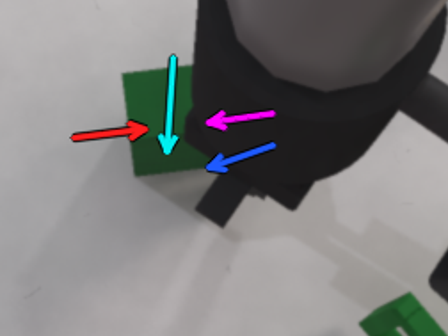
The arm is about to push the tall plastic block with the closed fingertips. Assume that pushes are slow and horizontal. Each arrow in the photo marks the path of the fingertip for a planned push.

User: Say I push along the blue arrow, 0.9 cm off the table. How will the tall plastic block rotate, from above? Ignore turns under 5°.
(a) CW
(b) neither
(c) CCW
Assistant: a
